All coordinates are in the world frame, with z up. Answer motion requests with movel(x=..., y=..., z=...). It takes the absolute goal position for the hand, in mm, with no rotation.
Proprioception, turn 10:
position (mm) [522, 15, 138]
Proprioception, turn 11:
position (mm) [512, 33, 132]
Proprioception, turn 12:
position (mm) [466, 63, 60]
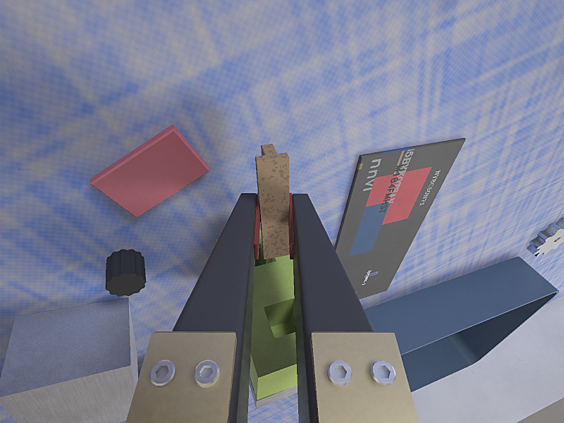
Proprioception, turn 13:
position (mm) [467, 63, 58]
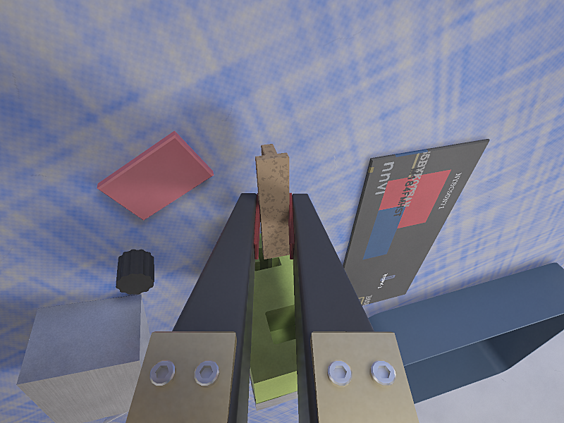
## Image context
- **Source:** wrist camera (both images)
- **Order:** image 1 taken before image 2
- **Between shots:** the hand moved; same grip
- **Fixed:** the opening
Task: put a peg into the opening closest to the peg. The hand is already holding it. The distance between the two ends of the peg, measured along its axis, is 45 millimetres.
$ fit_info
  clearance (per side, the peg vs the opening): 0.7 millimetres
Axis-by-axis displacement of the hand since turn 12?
[1, 0, -2]
